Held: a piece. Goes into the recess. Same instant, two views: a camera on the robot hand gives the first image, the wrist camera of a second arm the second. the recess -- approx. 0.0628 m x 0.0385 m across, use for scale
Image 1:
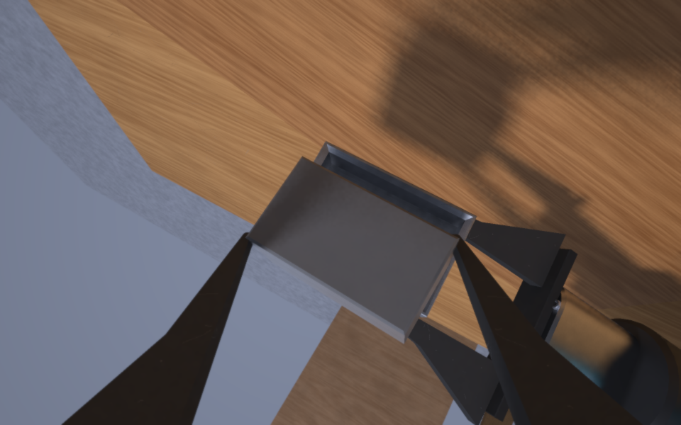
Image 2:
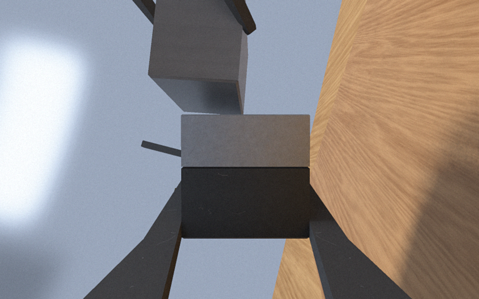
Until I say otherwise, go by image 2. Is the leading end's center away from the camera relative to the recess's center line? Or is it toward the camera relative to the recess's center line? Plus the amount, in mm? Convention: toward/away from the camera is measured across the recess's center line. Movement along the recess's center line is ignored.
Toward, 2 mm
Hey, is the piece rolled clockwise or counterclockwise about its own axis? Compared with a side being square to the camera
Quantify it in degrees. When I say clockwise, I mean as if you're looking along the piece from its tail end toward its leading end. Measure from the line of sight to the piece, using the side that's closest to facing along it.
Clockwise, 10°
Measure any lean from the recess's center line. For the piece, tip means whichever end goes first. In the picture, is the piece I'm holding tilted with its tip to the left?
Yes
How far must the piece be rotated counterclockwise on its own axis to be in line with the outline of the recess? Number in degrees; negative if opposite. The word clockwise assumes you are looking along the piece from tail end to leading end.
3
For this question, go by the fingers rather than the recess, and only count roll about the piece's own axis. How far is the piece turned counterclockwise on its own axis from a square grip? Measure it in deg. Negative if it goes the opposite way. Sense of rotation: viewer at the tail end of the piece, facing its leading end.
-31
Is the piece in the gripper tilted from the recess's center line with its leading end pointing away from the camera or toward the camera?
Toward
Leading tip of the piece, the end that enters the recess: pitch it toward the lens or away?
Away
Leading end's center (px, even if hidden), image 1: (358, 264)
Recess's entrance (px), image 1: (373, 224)
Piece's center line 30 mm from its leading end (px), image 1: (350, 241)
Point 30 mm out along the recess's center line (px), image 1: (375, 207)
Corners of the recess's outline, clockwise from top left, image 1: (328, 150), (466, 219), (423, 305), (282, 229)
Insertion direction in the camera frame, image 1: [0.05, 0.22, 0.97]
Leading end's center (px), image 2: (204, 100)
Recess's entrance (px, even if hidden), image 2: (244, 120)
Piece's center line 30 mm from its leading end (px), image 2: (210, 36)
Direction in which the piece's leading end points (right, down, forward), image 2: [-0.08, 0.99, -0.10]
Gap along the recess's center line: 9 mm
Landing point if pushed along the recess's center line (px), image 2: (204, 120)
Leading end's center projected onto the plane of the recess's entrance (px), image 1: (359, 266)
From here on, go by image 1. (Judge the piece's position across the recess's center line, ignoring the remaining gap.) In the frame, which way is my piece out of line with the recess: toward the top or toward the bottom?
bottom
